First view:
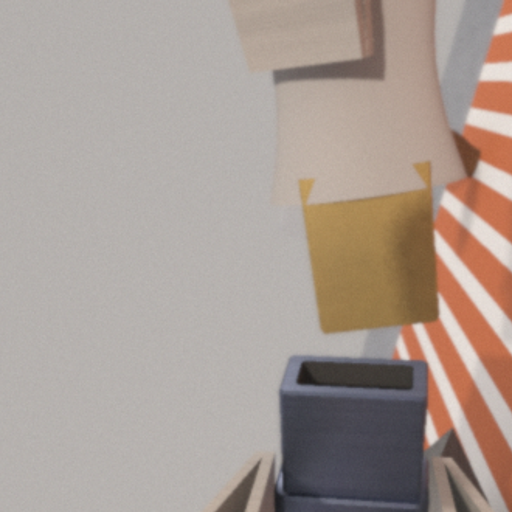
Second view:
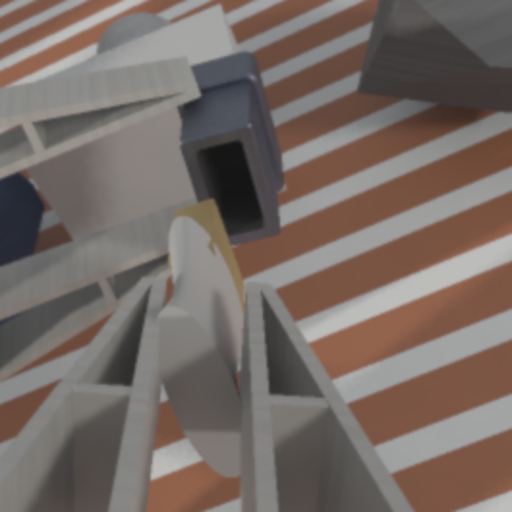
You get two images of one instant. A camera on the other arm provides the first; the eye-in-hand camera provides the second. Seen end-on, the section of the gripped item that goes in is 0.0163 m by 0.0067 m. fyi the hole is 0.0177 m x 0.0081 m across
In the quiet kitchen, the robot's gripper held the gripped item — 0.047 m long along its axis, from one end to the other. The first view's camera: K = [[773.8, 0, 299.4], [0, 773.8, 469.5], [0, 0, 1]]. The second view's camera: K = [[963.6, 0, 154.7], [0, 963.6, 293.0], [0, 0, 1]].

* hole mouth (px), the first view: (355, 375)
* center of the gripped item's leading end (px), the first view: (379, 319)
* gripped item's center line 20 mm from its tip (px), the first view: (364, 170)
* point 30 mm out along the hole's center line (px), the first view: (360, 171)
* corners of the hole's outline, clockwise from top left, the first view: (301, 360), (413, 365), (413, 390), (294, 385)
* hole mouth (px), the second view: (231, 190)
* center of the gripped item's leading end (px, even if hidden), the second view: (210, 246)
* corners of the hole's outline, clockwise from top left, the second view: (194, 150), (241, 138), (266, 227), (222, 238)
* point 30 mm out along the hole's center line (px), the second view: (231, 285)
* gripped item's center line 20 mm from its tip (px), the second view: (207, 299)
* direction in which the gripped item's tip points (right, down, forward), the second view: [0.07, -0.43, 0.90]
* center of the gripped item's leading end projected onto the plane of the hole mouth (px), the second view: (211, 213)
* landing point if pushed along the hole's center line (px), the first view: (376, 390)
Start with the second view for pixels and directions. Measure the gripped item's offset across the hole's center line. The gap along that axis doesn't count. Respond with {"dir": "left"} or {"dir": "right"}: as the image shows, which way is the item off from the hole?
{"dir": "left"}
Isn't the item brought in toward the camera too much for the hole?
No
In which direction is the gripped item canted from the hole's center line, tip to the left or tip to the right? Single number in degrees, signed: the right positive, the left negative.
0
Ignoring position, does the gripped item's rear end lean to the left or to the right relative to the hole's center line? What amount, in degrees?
0°
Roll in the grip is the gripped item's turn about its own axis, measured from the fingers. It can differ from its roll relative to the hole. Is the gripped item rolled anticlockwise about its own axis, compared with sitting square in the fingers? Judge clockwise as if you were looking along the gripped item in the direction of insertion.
yes
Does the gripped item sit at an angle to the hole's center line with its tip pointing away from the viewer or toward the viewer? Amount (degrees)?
away, 8°
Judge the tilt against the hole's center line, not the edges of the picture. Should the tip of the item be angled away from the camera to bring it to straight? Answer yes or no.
no
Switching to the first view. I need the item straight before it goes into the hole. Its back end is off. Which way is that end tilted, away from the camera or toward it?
Away from the camera.
